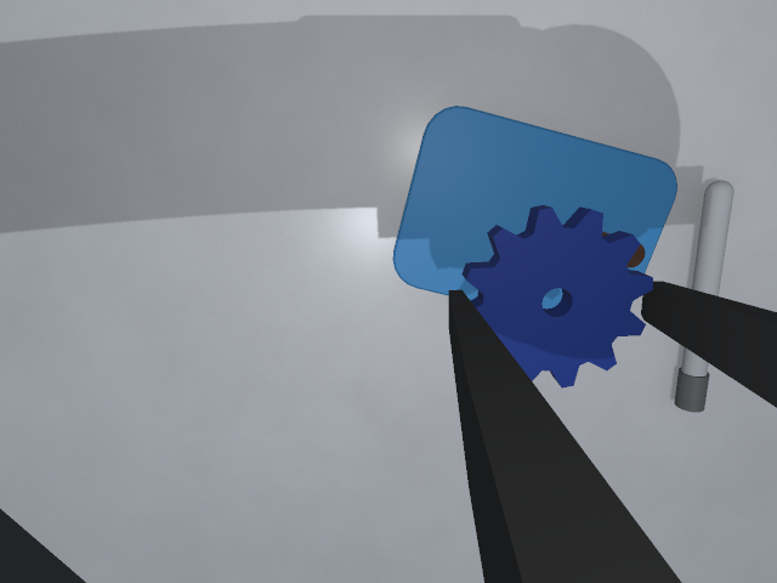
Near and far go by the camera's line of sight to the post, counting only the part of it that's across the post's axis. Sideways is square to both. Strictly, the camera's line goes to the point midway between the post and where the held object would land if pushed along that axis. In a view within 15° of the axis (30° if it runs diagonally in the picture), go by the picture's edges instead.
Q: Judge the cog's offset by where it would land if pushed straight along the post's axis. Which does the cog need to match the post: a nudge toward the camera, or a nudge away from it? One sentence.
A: It needs a nudge away from the camera.
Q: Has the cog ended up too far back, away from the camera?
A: No
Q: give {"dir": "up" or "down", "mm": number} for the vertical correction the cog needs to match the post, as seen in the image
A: {"dir": "up", "mm": 20}
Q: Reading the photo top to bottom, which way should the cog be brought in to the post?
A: Toward the top
